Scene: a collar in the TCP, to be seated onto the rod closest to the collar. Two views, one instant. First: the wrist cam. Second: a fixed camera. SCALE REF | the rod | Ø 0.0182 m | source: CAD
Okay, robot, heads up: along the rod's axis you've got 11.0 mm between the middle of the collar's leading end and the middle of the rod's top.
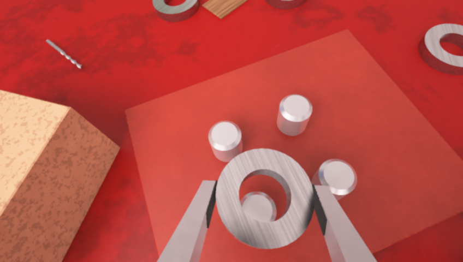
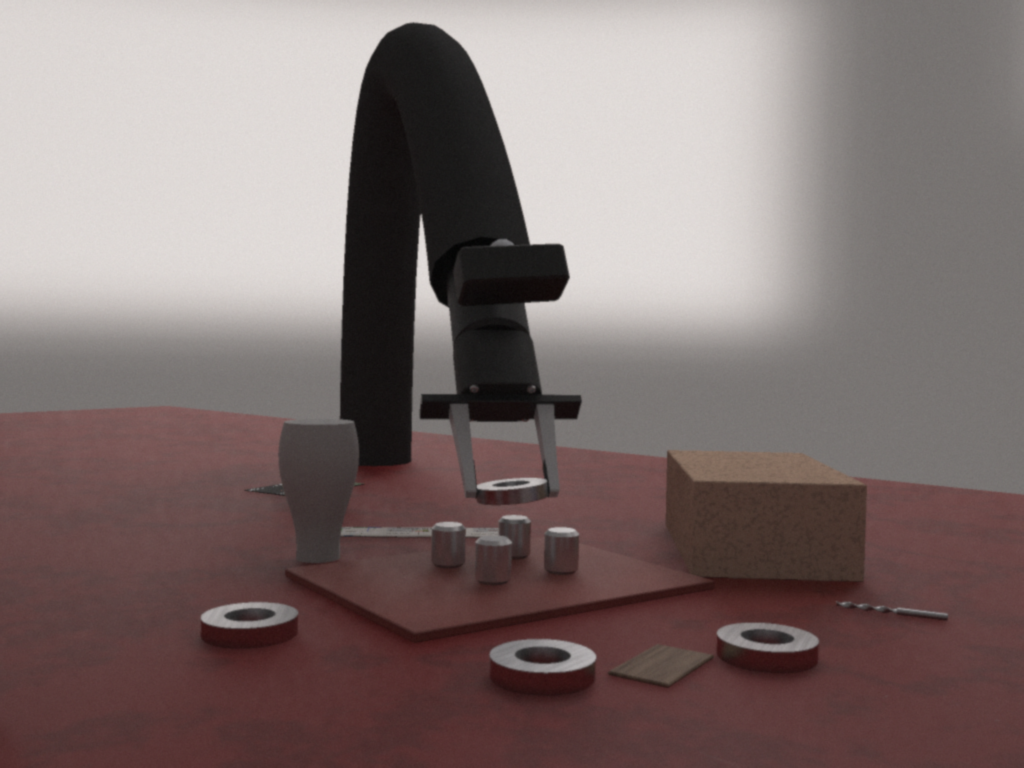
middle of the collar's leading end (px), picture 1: x=262, y=198
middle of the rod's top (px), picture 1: x=257, y=209
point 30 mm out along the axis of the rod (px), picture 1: x=258, y=196
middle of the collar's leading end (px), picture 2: x=512, y=498
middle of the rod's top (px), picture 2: x=514, y=517
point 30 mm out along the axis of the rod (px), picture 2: x=515, y=464
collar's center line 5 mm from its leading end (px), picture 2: x=511, y=489
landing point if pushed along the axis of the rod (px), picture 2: x=512, y=518
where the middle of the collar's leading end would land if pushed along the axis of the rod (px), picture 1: x=261, y=203

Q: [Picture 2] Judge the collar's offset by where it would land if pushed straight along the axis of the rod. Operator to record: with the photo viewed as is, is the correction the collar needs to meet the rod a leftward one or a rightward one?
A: Rightward

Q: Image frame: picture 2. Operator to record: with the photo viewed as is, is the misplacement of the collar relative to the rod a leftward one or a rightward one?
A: Leftward

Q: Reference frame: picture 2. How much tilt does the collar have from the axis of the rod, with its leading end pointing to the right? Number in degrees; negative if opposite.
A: +6

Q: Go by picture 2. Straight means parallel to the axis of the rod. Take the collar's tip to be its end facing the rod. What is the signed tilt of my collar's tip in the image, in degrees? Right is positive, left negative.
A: 6°

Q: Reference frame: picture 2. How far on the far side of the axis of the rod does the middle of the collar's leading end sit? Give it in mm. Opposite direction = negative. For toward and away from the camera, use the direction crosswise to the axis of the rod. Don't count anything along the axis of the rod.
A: -3.5
